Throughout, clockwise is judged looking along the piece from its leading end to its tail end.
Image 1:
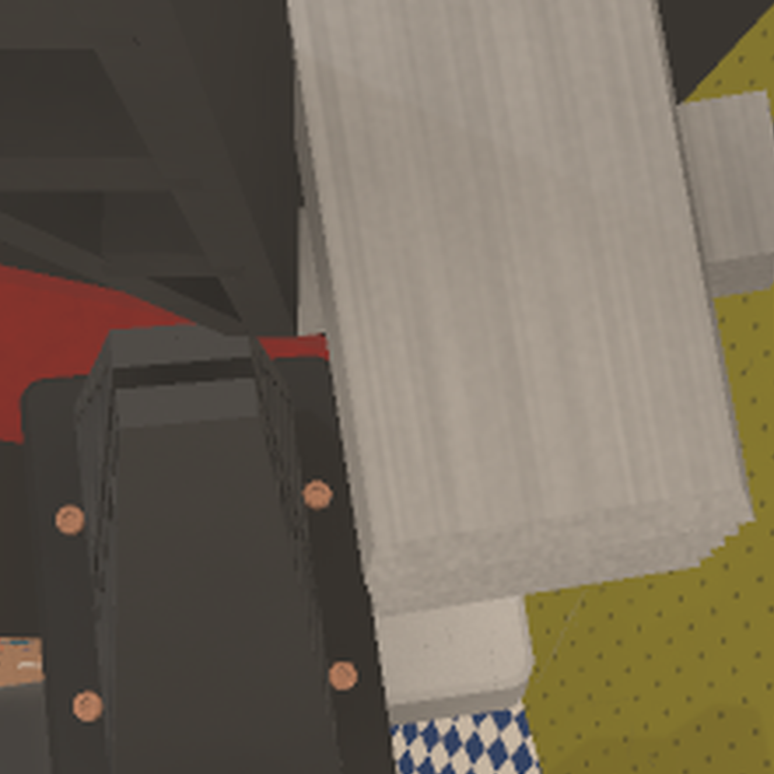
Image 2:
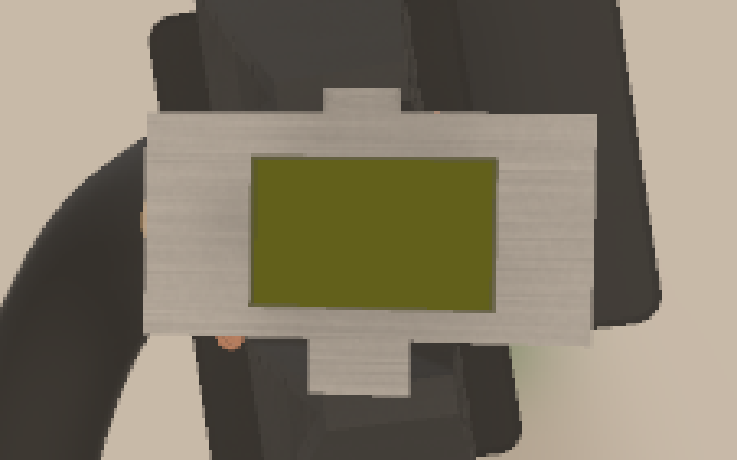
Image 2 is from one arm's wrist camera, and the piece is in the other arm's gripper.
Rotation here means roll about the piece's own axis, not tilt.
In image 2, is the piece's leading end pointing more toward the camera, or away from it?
toward
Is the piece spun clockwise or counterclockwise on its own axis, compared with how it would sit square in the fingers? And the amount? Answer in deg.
clockwise, 9 degrees
